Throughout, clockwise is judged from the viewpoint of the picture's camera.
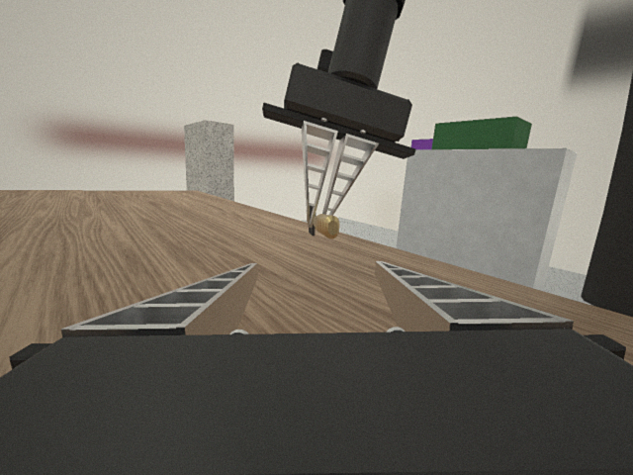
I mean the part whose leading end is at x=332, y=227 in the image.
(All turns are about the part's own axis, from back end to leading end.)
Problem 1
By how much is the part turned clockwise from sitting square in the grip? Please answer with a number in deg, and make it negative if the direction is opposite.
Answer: -12

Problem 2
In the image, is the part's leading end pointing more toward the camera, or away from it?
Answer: toward
